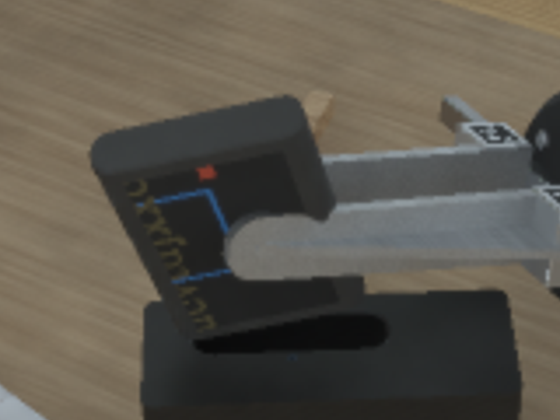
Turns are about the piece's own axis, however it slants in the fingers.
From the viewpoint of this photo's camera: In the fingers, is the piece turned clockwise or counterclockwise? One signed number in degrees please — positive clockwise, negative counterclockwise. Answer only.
26
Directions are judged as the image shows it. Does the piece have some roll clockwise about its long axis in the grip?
yes
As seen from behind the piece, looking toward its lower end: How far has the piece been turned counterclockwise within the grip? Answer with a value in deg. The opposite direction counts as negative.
-26
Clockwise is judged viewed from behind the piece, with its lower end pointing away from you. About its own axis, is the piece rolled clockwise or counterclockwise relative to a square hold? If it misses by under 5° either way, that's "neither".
clockwise
